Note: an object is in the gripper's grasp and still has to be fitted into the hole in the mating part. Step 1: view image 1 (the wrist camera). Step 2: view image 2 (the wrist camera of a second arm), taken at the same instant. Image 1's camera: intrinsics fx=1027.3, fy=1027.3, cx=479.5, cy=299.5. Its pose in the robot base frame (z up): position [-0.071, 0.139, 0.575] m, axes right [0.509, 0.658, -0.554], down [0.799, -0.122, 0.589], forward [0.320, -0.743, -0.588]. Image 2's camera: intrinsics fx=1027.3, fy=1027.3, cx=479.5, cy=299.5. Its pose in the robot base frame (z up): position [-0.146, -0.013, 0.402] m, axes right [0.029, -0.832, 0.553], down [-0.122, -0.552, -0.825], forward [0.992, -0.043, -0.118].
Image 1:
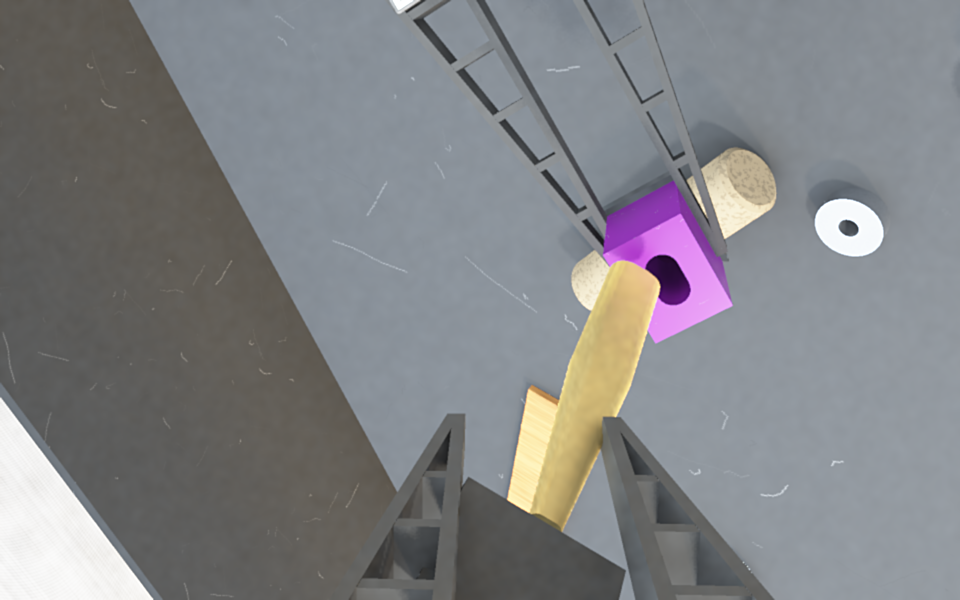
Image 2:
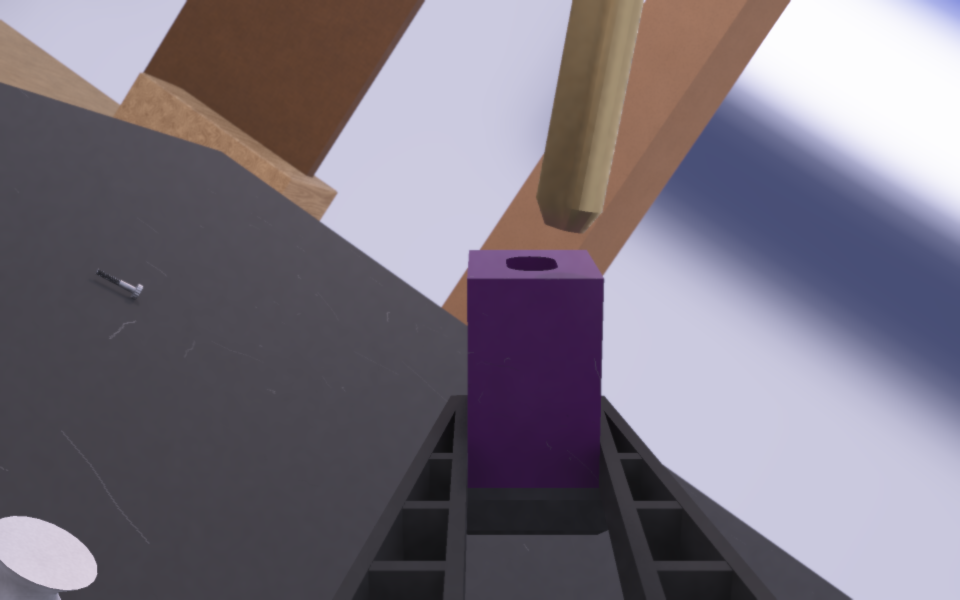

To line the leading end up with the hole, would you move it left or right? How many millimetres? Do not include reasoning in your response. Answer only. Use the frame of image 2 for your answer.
5 mm left

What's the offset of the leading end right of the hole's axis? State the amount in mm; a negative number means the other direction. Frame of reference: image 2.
5

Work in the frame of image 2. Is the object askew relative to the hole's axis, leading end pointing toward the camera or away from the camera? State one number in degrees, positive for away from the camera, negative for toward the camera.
-1

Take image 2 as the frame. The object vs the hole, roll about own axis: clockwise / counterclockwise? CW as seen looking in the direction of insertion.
Counterclockwise

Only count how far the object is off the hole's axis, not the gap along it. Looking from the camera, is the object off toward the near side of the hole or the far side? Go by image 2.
Near side

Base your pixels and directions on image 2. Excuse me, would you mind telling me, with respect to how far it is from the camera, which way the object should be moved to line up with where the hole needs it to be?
Farther from the camera

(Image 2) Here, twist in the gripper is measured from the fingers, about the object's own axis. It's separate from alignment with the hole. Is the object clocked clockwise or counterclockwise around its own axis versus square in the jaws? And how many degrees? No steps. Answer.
25° clockwise
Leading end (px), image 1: [636, 274]
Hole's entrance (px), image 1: [667, 280]
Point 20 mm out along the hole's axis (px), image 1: [669, 308]
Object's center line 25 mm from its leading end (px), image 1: [619, 319]
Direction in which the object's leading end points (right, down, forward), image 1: [0.28, -0.43, 0.86]
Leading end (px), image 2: [564, 228]
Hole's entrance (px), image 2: [531, 263]
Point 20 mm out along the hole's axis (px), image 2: [532, 148]
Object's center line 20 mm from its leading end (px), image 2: [587, 107]
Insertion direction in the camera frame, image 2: [0.00, 0.98, 0.21]
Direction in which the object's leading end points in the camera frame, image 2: [-0.17, 0.97, 0.20]
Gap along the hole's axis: 7 mm
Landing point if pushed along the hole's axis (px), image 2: [563, 271]
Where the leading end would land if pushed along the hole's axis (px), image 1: [636, 264]
